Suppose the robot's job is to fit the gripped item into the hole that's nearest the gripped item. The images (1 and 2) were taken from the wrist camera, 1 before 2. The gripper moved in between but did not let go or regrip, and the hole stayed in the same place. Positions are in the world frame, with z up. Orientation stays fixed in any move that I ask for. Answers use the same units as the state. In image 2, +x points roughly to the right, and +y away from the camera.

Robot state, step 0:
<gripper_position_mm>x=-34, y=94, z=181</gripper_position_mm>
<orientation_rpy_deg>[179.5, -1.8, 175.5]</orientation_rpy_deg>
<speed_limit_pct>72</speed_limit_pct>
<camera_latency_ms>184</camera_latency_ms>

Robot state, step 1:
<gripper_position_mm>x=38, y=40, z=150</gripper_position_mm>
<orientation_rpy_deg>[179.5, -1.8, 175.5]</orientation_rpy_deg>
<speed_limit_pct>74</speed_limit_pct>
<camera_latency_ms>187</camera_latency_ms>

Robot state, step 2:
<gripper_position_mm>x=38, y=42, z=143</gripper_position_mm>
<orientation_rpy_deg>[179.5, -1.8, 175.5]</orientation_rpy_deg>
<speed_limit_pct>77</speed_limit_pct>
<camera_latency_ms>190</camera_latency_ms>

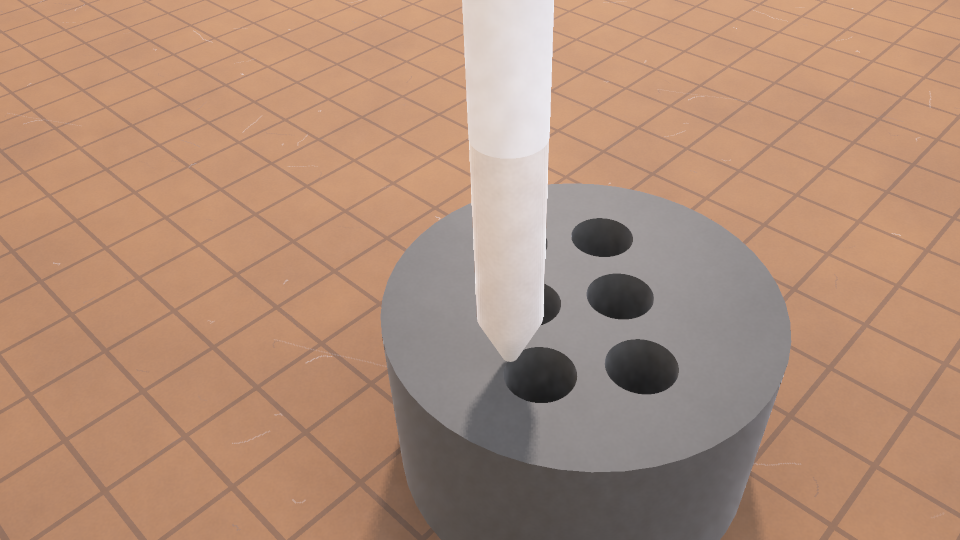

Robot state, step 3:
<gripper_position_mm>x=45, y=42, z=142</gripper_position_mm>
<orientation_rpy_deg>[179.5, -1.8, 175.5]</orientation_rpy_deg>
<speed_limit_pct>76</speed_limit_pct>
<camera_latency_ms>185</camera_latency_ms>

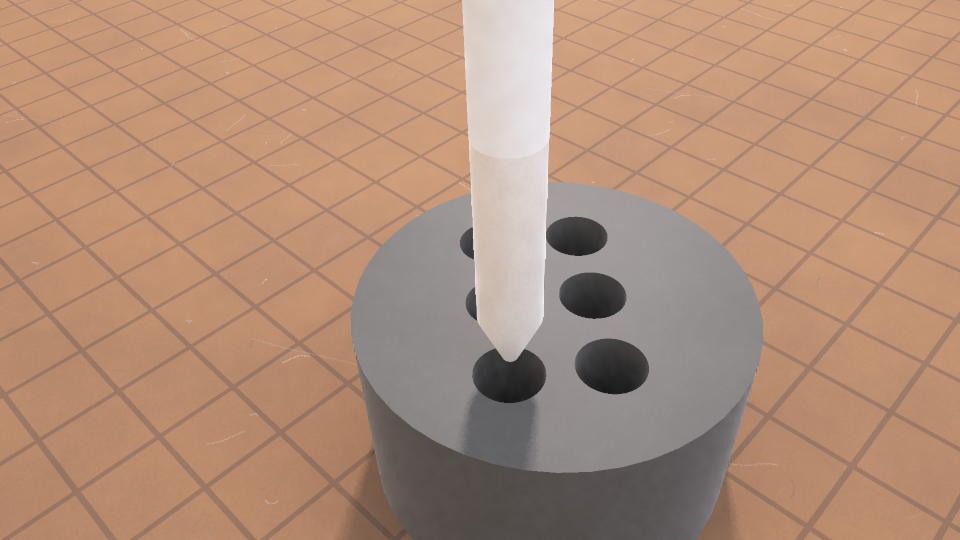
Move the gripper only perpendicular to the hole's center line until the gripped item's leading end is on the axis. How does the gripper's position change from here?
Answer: x=-1, y=-5, z=0
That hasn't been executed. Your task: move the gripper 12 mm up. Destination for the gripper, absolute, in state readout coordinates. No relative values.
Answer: x=45, y=42, z=154
